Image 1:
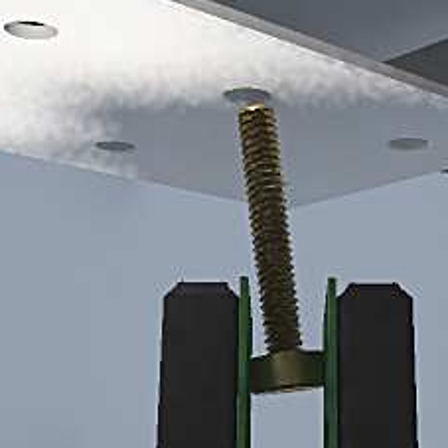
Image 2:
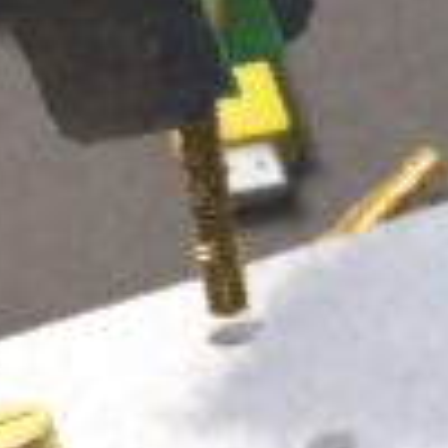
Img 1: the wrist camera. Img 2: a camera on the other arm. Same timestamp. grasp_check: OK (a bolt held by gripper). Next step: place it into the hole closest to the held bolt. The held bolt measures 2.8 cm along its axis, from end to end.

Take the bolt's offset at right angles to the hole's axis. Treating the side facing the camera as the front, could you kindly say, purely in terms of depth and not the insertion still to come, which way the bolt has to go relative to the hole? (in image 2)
Toward the front
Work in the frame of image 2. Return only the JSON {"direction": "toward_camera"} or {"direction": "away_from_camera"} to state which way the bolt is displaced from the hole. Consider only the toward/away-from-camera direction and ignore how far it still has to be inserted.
{"direction": "away_from_camera"}
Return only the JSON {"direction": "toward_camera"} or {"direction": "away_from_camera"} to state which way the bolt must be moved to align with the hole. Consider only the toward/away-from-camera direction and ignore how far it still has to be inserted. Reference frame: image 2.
{"direction": "toward_camera"}
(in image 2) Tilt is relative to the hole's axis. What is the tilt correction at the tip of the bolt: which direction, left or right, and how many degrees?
Right, 4°
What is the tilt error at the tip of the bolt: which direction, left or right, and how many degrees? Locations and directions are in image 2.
Left, 4°
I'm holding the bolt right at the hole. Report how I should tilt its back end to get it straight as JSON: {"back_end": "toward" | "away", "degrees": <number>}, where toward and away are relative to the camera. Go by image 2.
{"back_end": "toward", "degrees": 6}
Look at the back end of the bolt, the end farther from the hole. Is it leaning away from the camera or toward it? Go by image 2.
Away
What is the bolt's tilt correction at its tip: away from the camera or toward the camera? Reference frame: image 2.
The tip needs 6° away from the camera.
